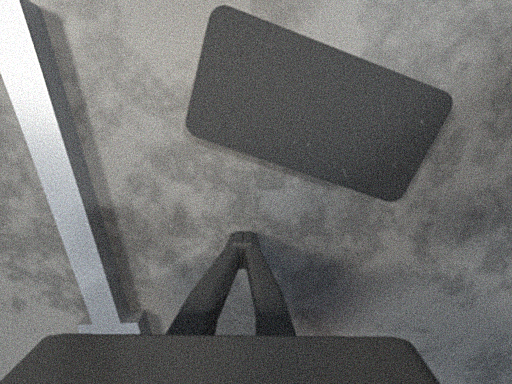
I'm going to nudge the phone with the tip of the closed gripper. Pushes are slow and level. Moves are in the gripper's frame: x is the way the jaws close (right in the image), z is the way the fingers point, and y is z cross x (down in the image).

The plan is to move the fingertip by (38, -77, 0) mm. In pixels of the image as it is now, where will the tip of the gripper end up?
(301, 136)

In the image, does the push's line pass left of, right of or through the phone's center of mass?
Through it

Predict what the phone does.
It slides along with almost no turn.

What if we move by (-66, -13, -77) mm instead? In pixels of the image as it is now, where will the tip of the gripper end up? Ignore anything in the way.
(64, 314)
